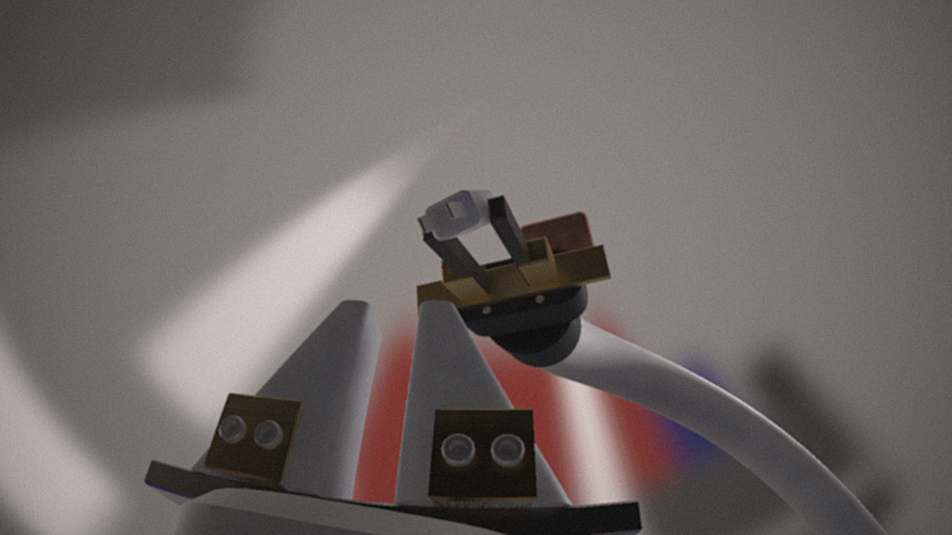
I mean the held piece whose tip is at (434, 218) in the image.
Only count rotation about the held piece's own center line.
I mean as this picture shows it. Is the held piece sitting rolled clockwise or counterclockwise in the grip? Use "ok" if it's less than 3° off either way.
counterclockwise

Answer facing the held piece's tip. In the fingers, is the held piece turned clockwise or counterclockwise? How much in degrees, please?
counterclockwise, 11.2°

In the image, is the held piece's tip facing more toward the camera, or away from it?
toward

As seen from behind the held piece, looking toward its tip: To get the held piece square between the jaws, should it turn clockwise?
no
